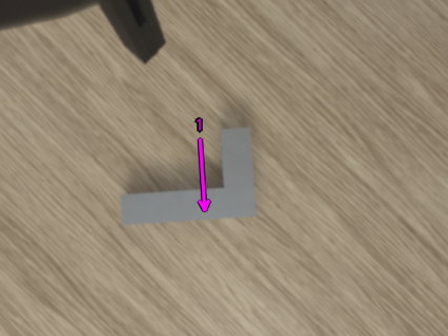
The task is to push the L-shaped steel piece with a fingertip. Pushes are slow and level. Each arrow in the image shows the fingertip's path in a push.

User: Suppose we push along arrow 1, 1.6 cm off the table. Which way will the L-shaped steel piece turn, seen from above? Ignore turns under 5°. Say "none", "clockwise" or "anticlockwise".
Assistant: none
